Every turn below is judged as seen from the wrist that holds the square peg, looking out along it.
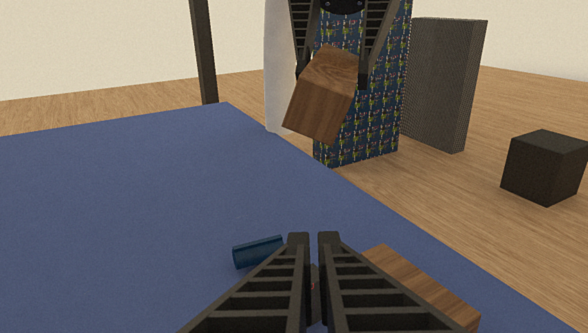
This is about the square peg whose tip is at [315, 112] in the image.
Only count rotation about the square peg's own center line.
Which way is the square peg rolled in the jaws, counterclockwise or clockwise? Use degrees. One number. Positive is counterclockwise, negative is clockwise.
21

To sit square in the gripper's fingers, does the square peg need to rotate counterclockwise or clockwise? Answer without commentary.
Clockwise
